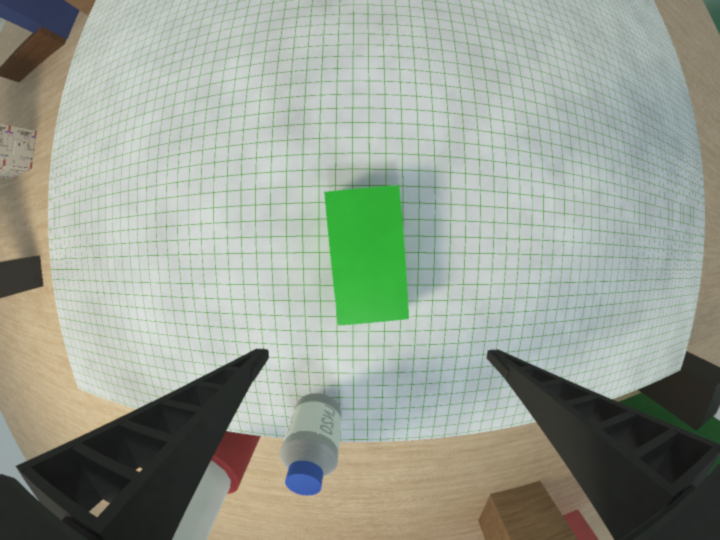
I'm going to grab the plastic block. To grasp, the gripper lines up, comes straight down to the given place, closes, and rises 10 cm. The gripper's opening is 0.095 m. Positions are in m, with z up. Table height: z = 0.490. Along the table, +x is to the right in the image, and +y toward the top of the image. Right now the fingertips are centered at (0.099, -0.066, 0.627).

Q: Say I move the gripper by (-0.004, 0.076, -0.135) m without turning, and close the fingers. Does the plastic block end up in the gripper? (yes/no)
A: yes
